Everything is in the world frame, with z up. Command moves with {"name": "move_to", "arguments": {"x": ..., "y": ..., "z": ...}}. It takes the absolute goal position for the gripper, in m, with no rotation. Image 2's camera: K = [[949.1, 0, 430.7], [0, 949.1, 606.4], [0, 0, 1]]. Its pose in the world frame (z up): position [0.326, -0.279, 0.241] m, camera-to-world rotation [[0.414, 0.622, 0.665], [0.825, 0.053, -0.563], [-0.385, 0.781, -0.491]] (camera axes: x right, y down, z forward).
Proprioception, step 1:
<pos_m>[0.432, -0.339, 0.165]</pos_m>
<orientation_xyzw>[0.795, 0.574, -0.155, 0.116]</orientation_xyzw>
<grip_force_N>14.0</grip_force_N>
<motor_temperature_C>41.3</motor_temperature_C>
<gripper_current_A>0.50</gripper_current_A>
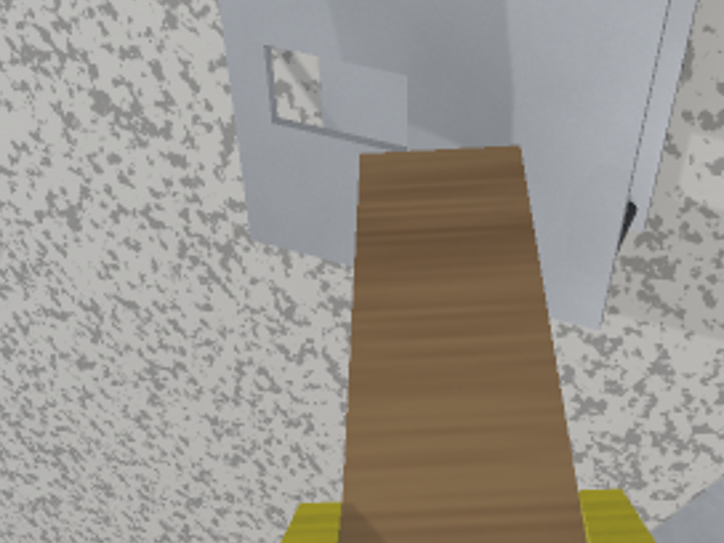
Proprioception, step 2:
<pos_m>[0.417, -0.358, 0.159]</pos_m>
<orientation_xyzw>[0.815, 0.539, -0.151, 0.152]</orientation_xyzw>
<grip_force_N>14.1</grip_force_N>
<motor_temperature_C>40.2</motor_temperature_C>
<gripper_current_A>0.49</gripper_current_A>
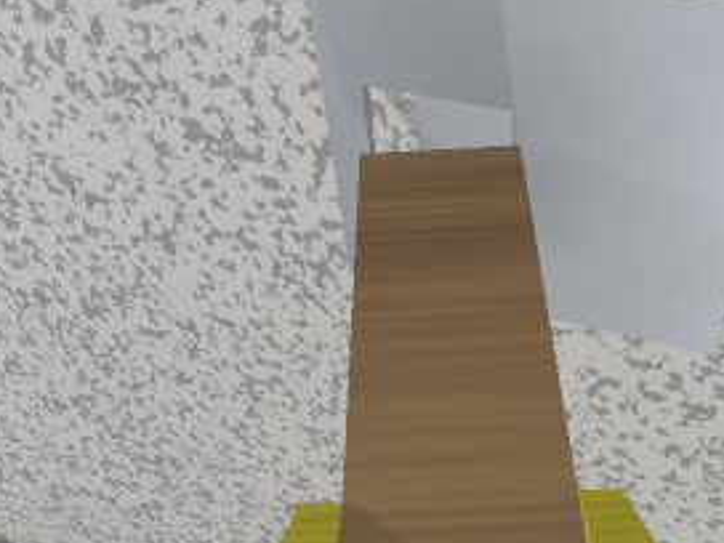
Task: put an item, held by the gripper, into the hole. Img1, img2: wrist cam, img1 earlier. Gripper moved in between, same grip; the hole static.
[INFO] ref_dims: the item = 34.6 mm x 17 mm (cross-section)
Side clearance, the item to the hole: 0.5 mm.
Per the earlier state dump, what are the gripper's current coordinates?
[0.417, -0.358, 0.159]
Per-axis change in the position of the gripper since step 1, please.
[-0.015, -0.019, -0.006]
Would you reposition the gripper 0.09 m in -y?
{"name": "move_to", "arguments": {"x": 0.417, "y": -0.448, "z": 0.159}}
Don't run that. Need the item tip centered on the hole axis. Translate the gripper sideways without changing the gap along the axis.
{"name": "move_to", "arguments": {"x": 0.411, "y": -0.361, "z": 0.159}}
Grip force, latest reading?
14.1 N
